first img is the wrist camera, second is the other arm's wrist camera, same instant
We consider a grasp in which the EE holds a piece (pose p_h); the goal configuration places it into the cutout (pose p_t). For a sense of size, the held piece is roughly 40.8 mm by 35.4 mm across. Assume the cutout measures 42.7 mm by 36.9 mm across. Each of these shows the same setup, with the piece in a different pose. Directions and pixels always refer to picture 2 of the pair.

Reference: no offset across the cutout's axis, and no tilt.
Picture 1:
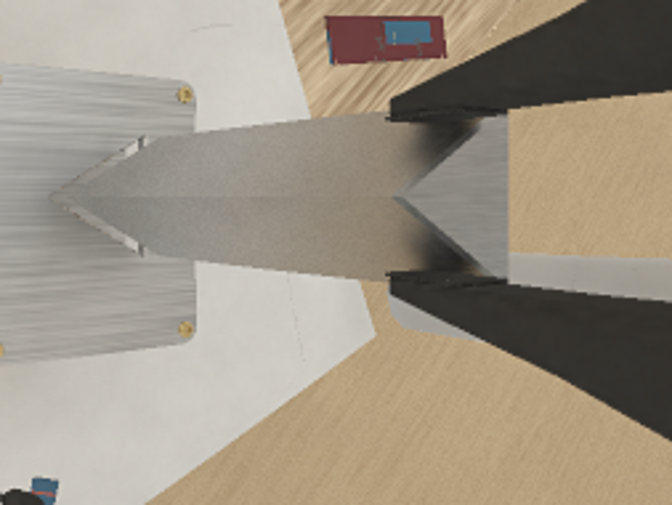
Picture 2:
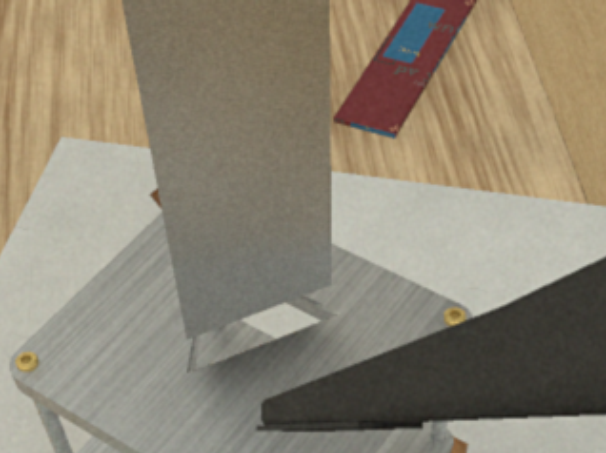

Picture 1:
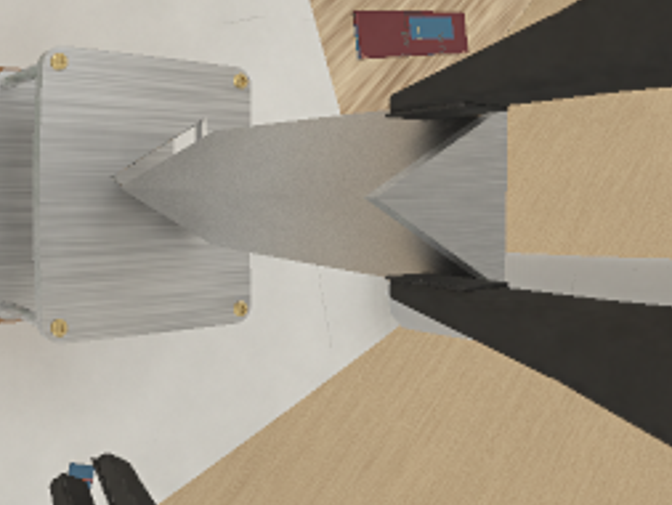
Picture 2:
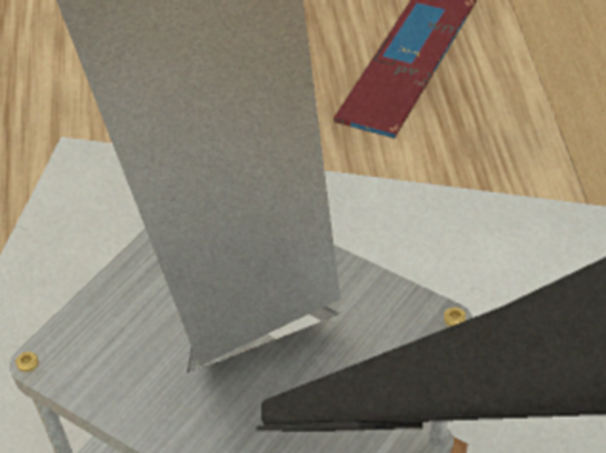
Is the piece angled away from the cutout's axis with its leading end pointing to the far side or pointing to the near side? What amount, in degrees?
Far side, 8°
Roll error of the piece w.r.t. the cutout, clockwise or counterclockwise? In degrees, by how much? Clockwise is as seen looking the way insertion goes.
0°
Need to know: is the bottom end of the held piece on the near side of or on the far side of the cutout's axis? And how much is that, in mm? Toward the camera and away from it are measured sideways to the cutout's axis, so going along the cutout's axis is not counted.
Near side, 3 mm
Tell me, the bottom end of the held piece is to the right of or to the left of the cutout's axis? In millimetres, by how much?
Right, 2 mm
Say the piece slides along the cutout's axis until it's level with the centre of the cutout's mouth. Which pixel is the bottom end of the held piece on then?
[253, 316]
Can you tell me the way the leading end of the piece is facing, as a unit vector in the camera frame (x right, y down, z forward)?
[0.11, 0.41, 0.90]
